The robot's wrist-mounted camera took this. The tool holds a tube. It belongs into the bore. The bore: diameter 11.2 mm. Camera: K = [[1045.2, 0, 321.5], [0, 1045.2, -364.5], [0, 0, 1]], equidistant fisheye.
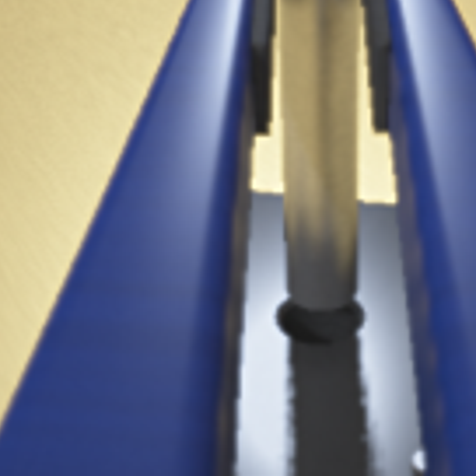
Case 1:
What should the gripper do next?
It's lined up and straight, so push it straight in.
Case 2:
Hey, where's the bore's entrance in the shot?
[319, 316]
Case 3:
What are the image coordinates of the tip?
[322, 288]
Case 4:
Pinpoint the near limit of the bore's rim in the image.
[320, 340]
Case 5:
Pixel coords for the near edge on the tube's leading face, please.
[322, 310]
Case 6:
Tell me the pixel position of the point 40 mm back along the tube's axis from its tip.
[319, 48]
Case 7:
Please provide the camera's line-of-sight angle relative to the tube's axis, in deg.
51 degrees
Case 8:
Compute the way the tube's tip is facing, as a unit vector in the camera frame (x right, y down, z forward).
[0.01, 1.00, 0.05]
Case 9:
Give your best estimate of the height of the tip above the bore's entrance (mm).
6 mm
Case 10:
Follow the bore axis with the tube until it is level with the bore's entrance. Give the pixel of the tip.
[322, 316]
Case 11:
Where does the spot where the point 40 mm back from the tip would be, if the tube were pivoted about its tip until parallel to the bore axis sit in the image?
[319, 48]
